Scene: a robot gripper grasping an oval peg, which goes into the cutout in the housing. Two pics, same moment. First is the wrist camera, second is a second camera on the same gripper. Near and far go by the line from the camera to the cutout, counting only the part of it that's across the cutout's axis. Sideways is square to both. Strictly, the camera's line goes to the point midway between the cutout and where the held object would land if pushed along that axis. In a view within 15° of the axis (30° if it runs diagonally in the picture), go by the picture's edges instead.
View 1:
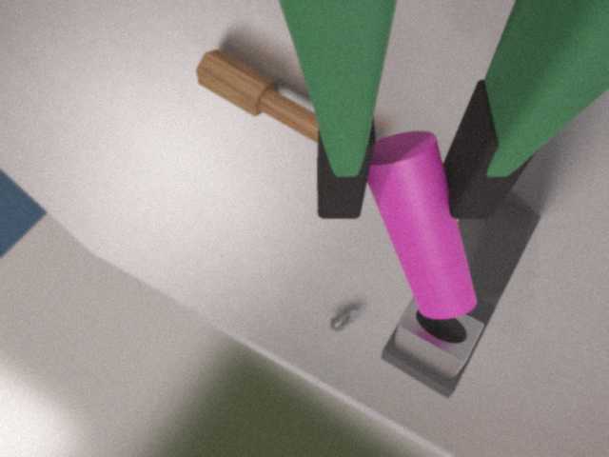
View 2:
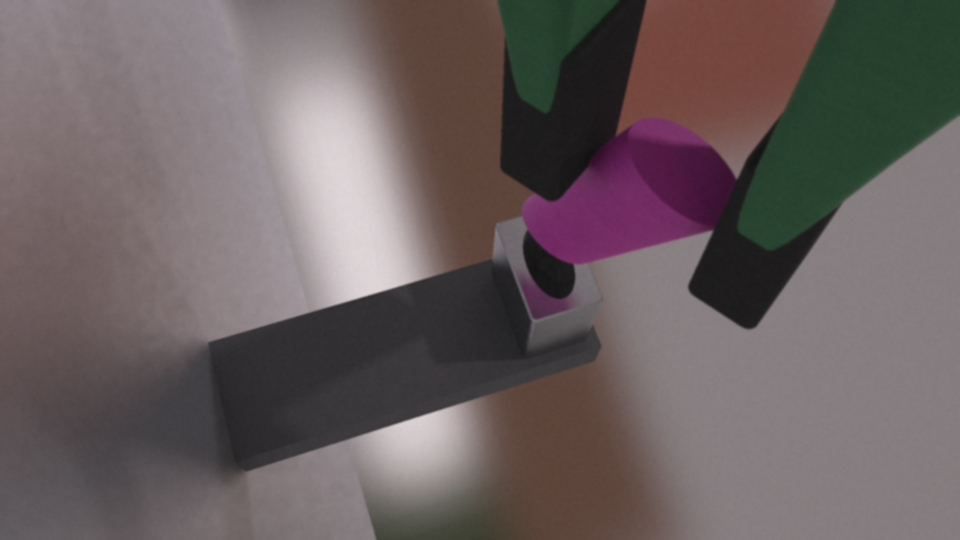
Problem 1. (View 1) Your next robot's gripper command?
Swing the oval peg's back end 21° to the right, pivoting on its tip. Roll it 33° clockwise, as seen from its back end. Move the oval peg 0.0008 m to the right. Then slide it straight in.
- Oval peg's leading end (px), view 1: (447, 305)
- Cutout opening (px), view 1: (441, 324)
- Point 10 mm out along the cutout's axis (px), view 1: (447, 312)
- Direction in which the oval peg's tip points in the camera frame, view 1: [0.37, 0.62, 0.69]
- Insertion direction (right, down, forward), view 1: [0.07, 0.50, 0.86]
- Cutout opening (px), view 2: (548, 261)
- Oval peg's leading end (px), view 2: (558, 230)
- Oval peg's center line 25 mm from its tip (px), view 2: (598, 212)
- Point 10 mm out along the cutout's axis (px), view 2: (554, 238)
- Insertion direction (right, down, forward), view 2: [-0.03, 0.40, 0.92]
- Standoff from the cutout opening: 0.0147 m
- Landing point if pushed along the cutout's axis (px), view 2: (550, 264)
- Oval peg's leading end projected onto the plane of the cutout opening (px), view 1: (438, 323)
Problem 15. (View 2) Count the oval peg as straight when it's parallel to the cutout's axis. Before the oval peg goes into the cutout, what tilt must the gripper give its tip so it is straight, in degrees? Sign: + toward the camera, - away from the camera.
+18°
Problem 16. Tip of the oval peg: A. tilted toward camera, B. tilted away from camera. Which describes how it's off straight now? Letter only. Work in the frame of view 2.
B
